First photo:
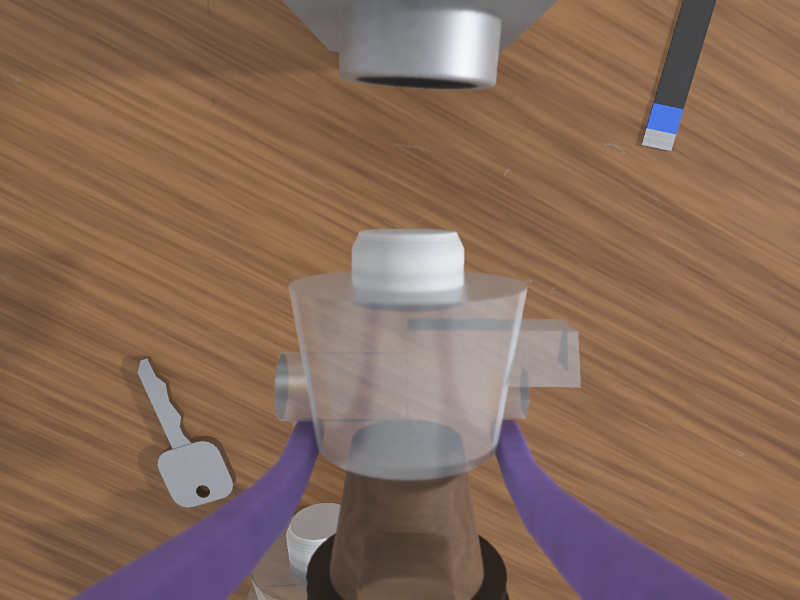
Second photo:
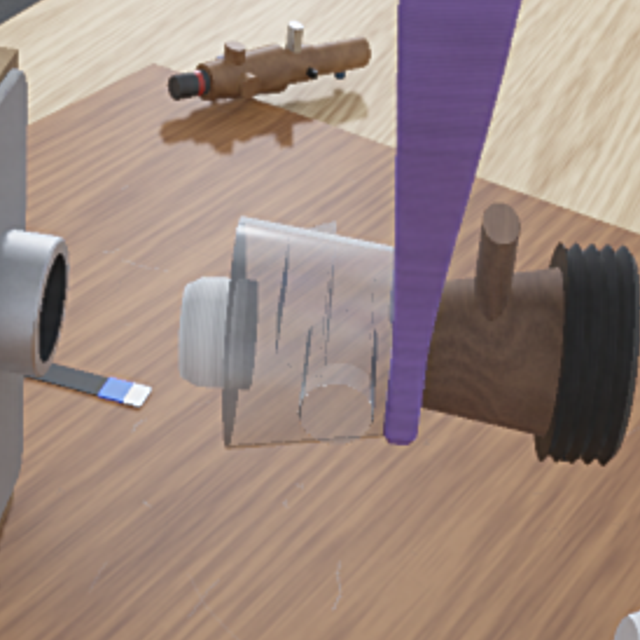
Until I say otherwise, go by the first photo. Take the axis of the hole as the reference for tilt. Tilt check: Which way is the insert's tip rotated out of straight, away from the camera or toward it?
The tip is rotated 5° away from the camera.

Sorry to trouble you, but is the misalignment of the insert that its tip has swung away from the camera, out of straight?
Yes

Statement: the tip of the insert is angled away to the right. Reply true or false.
false

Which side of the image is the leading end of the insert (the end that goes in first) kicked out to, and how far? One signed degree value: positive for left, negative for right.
3°
